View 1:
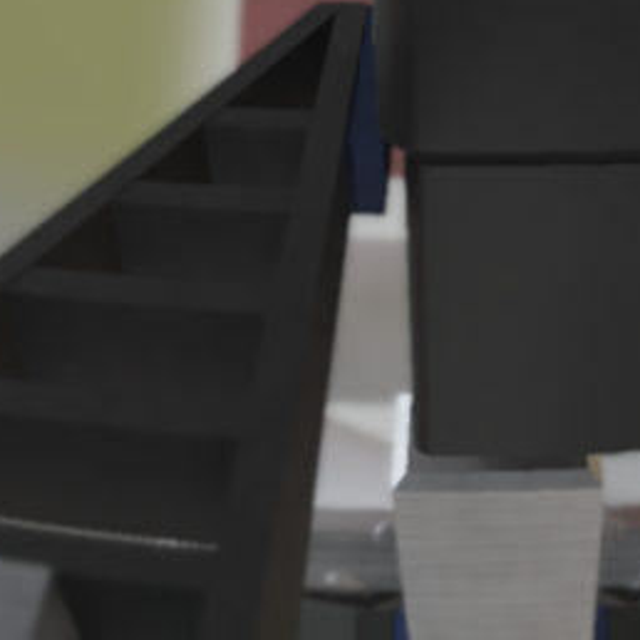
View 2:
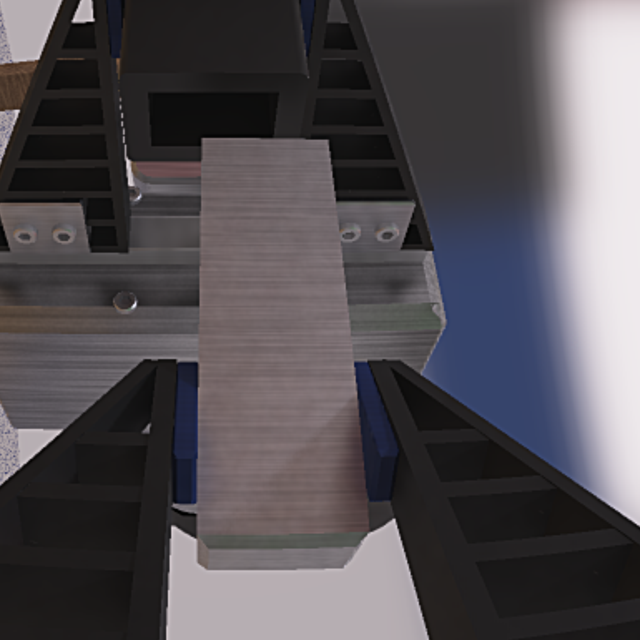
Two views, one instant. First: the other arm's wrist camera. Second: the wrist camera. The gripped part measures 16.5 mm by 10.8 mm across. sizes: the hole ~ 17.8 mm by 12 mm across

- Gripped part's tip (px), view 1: (496, 432)
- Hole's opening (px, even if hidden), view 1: (583, 367)
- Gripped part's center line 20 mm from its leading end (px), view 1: (499, 563)
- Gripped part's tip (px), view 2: (262, 160)
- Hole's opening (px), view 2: (212, 120)
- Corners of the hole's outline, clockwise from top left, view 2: (147, 92), (279, 92), (272, 146), (151, 146)
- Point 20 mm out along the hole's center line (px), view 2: (215, 242)
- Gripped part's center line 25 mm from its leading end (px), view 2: (269, 316)
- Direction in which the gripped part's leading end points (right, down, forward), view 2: [0.00, -0.77, 0.64]
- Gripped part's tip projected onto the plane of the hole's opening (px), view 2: (259, 119)
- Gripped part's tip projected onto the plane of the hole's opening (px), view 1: (497, 368)

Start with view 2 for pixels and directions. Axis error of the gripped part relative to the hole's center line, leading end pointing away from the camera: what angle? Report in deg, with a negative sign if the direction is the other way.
6

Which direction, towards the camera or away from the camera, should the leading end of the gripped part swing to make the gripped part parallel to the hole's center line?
Towards

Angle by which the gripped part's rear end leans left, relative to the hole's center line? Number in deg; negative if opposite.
1

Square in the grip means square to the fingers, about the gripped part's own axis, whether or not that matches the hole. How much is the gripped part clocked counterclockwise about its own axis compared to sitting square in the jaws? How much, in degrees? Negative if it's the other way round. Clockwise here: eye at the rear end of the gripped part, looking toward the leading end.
0

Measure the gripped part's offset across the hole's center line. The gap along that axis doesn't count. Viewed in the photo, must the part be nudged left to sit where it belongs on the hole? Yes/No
Yes

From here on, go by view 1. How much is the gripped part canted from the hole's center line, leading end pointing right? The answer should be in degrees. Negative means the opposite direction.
-1
